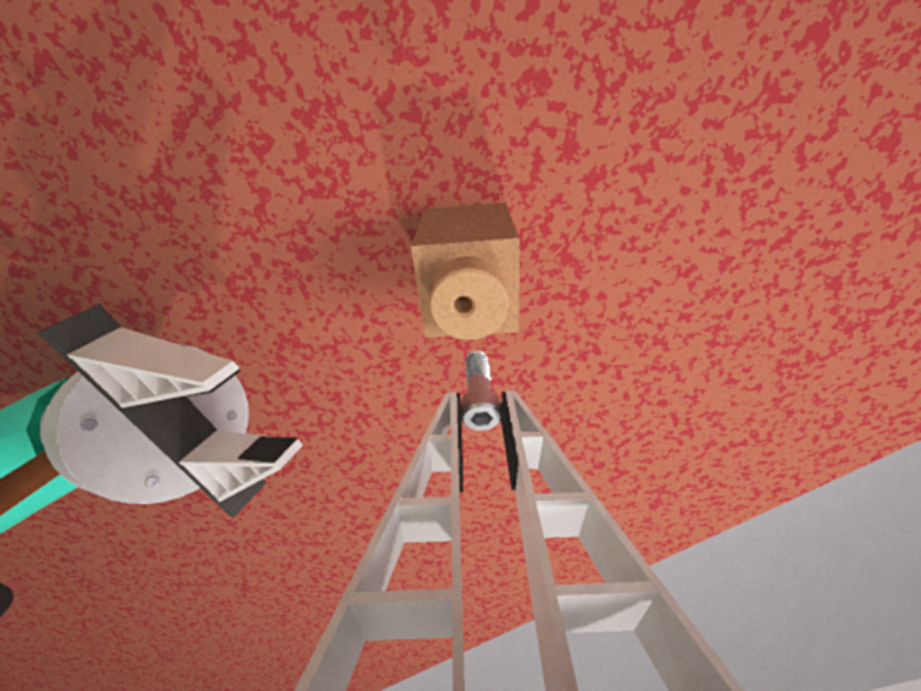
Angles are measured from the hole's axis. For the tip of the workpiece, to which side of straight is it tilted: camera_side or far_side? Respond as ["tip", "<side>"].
["tip", "camera_side"]
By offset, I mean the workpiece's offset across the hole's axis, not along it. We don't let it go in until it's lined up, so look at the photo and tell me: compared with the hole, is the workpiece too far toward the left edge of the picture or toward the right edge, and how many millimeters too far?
Toward the right edge, 4.9 mm
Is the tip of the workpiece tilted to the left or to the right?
The tip is tilted to the left.
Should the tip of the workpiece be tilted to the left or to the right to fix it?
The tip should be tilted to the right.
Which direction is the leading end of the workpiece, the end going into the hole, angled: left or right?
left
